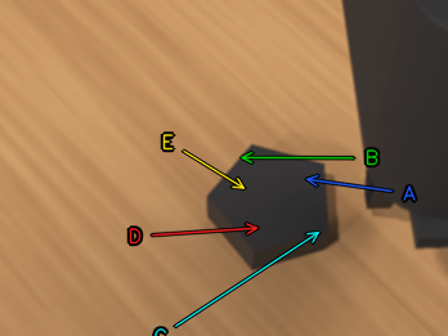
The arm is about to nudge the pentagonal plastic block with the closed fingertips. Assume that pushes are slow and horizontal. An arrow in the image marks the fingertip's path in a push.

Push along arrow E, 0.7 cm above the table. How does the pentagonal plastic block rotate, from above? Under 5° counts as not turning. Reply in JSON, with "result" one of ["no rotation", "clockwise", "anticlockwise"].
{"result": "no rotation"}
